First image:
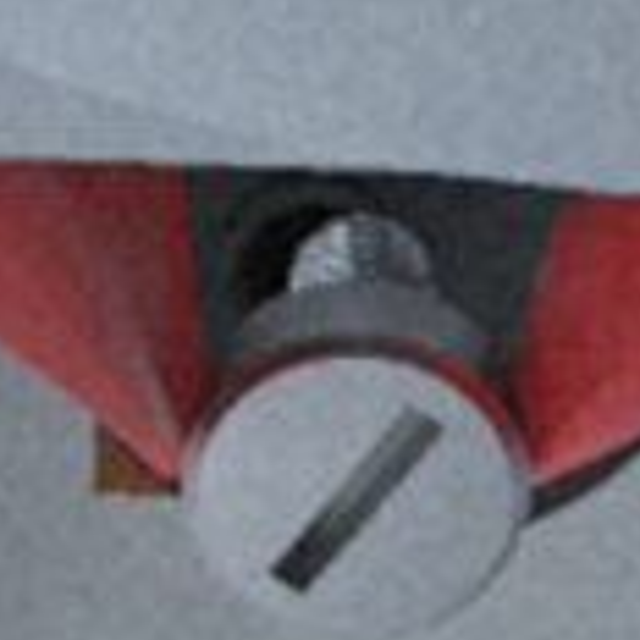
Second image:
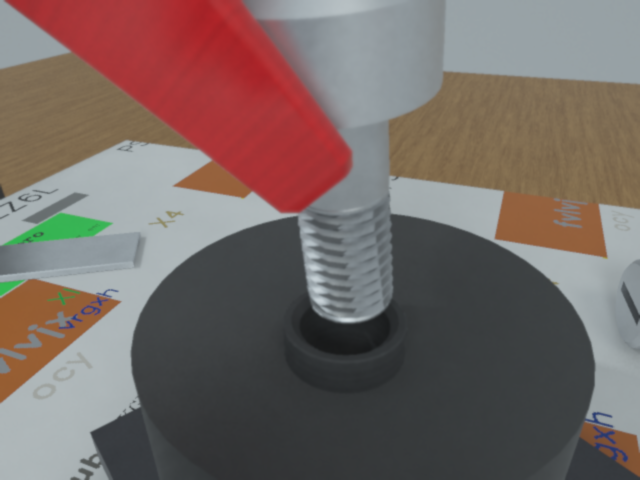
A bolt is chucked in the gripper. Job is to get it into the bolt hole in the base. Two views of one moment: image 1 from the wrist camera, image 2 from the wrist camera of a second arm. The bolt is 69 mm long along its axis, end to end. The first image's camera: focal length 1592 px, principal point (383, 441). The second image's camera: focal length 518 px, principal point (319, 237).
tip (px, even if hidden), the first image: (363, 276)
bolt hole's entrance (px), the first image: (315, 275)
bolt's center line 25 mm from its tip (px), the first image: (360, 342)
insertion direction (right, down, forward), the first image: [-0.13, -0.49, 0.86]
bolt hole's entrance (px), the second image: (344, 318)
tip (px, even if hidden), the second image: (350, 295)
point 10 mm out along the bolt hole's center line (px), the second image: (345, 281)
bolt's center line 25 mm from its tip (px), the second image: (343, 207)
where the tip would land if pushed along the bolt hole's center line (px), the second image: (350, 300)
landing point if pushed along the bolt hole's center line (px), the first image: (362, 272)
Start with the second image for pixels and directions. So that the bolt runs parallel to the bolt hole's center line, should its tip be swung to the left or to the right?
left
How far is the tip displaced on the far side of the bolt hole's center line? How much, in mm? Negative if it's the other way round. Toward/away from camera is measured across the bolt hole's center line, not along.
6.8
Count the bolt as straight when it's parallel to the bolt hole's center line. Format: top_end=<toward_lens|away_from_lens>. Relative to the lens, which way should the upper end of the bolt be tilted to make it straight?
top_end=away_from_lens
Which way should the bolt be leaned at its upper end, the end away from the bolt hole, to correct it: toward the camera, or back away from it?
Back away from it
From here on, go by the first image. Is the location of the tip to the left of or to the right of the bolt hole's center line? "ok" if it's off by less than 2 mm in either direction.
right
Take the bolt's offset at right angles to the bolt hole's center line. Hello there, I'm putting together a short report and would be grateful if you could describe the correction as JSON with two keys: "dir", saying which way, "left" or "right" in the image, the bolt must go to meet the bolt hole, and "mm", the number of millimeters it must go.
{"dir": "left", "mm": 6.8}
